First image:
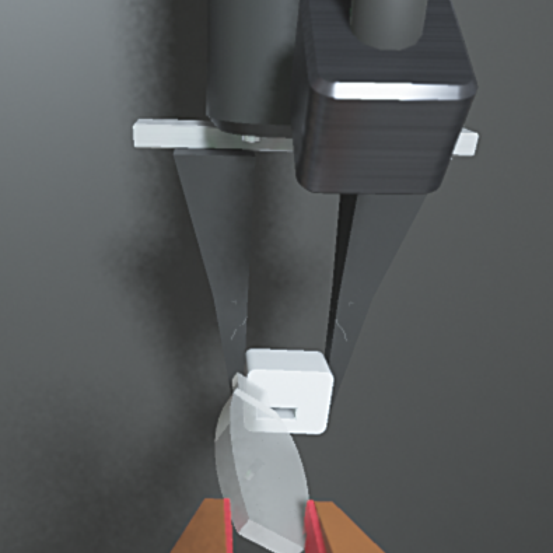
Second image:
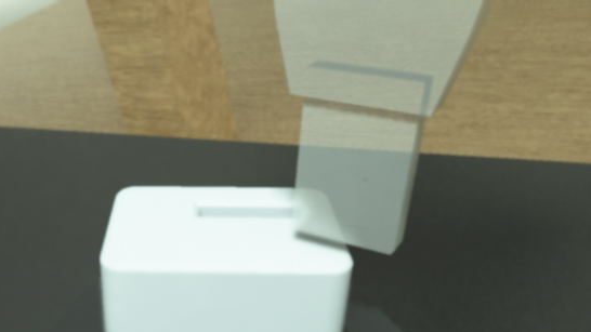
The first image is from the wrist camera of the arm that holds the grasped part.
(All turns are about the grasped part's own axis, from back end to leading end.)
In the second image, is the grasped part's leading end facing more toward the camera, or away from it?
Away

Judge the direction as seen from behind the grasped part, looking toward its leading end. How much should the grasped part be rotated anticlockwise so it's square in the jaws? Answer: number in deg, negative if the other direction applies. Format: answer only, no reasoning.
30.6

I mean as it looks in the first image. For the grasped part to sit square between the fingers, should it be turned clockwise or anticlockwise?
Anticlockwise

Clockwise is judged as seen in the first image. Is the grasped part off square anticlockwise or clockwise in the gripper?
Clockwise
